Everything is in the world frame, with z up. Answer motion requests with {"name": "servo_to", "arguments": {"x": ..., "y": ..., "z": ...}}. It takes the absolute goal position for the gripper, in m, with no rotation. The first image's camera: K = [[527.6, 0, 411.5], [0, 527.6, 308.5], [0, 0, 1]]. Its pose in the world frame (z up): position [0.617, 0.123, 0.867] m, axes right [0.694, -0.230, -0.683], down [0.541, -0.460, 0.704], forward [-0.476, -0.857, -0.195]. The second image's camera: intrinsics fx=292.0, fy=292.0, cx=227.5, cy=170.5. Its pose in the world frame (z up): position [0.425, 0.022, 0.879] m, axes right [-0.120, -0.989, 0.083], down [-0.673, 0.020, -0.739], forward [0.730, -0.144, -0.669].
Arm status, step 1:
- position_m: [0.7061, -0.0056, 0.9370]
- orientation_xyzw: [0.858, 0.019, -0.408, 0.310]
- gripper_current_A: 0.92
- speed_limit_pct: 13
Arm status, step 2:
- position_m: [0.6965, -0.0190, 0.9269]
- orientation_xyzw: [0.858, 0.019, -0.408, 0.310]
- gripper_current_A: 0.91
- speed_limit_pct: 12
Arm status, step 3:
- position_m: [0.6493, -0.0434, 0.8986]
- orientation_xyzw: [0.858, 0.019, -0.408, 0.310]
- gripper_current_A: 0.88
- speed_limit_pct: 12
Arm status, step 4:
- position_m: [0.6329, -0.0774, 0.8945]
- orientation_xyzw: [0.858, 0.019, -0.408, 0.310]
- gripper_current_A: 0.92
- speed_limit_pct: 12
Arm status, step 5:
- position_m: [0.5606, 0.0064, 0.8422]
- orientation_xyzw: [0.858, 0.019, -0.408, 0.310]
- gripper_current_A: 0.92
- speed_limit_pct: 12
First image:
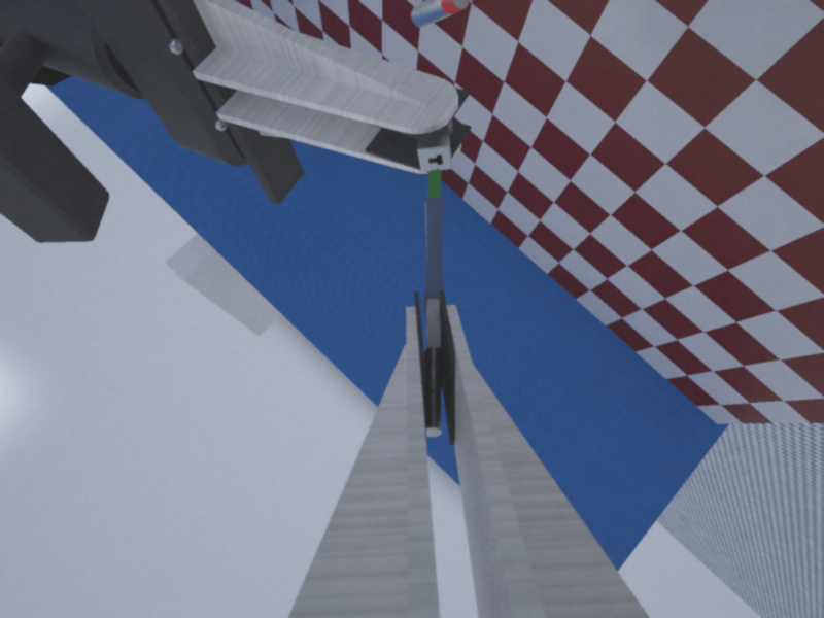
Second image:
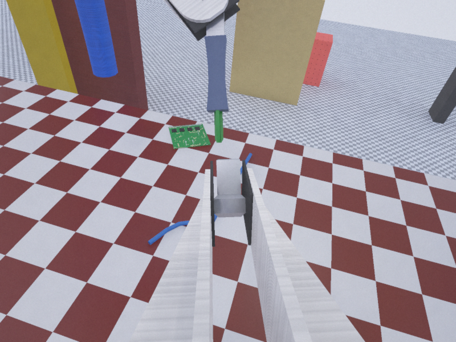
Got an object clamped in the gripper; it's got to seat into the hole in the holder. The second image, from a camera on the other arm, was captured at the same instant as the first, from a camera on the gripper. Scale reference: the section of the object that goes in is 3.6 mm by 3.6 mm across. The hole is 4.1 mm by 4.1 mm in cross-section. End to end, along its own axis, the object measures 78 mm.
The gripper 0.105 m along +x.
{"name": "servo_to", "arguments": {"x": 0.6656, "y": 0.0064, "z": 0.8422}}
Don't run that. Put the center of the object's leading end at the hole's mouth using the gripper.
{"name": "servo_to", "arguments": {"x": 0.5550, "y": 0.0028, "z": 0.8370}}
